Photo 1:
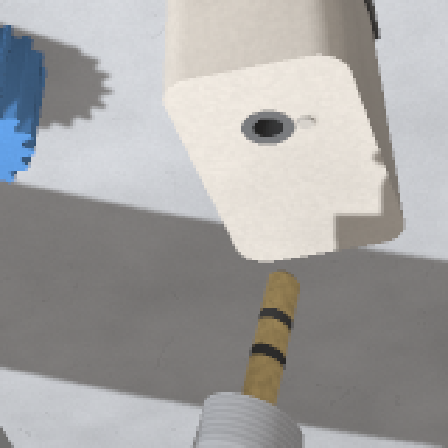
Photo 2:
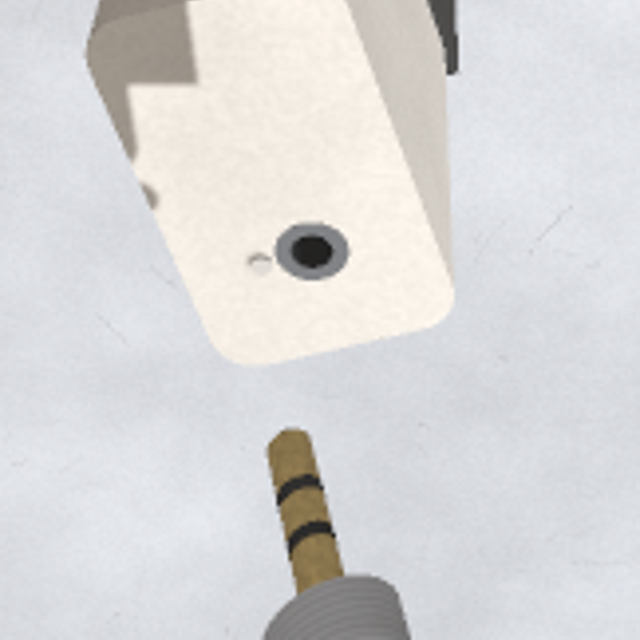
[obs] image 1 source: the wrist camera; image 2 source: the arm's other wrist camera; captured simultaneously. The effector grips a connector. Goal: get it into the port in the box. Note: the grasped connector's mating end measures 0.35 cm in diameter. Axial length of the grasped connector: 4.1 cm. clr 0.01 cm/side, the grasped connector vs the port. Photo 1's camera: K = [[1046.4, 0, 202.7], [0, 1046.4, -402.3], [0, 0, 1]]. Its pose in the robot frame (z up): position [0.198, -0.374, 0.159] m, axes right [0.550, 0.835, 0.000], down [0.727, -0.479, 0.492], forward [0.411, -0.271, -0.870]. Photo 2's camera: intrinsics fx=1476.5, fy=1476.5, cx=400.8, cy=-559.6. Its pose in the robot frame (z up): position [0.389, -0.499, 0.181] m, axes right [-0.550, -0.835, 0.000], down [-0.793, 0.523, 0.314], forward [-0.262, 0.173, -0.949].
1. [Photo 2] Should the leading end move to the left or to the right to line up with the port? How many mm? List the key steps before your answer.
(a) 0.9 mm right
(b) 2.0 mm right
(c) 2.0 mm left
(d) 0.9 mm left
Leading end at (287, 440), port at (312, 251)
Gap along the axis ≈ 17.4 mm
Pushed straight in, it lands at (301, 252)
Its miss has a component of 10.2 px to the left
Scale that way ≈ 11.3 px/mm
Offset = 10.2 / 11.3 = 0.9 mm
So: a
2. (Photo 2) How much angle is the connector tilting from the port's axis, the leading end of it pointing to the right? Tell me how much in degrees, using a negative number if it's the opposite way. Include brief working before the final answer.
Leading end at (287, 440)
10 mm back along its center line: (317, 570)
If it were straight, that would be at (277, 575)
The difference has a component of 40.4 px to the right
At about 14.07 px/mm, that's 40.4 / 14.07 = 2.9 mm
Its tail end leans asin(2.9 / 10) = 17° that way, so its leading end points to the left
So: -17
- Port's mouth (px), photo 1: (267, 127)
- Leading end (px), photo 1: (285, 277)
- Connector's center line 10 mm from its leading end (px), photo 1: (263, 378)
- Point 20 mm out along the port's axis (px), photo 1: (278, 305)
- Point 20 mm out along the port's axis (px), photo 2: (296, 472)
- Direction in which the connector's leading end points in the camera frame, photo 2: [-0.29, -0.32, 0.90]
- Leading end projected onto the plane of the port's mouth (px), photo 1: (275, 126)
